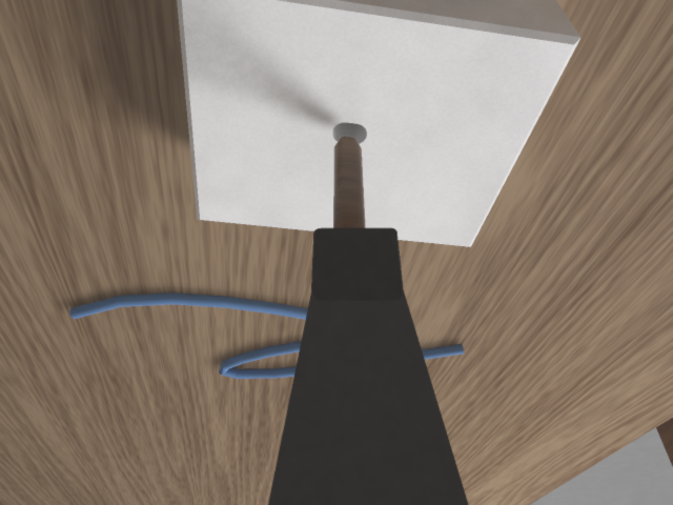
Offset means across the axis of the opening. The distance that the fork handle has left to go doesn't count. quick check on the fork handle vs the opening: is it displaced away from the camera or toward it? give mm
toward the camera, 0.6 mm

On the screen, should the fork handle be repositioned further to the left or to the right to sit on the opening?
It should be repositioned further to the right.

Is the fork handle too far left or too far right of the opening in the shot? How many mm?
Left, 0.7 mm

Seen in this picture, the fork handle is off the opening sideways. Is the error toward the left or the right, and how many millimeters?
Toward the left, 0.7 mm

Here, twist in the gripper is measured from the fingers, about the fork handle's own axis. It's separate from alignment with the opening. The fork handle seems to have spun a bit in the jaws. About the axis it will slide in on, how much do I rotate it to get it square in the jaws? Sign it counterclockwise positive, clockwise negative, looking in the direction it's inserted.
9°

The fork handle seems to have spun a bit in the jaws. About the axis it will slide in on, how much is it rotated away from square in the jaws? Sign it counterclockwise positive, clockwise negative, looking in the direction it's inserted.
-9°
